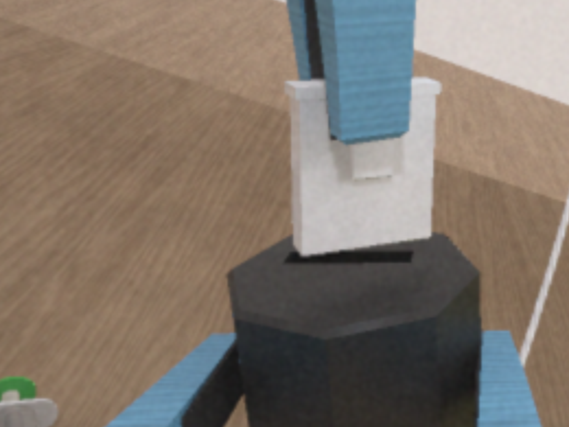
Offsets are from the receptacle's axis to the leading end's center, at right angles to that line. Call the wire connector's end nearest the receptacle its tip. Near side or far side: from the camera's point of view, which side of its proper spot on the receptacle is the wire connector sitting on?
Near side
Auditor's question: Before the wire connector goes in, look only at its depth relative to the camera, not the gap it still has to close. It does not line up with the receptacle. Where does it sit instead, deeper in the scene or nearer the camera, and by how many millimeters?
Nearer the camera, 7.6 mm
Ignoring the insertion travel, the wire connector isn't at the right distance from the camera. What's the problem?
It's too close to the camera.
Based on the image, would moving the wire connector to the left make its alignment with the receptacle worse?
No
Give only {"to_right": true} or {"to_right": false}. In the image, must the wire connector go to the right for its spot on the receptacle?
{"to_right": false}
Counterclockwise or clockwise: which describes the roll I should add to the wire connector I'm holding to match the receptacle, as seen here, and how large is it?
Clockwise, 30°.
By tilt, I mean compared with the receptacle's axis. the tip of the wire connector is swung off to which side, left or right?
left
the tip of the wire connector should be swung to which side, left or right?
right
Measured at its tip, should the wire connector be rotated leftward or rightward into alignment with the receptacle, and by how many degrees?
Rightward, 4°
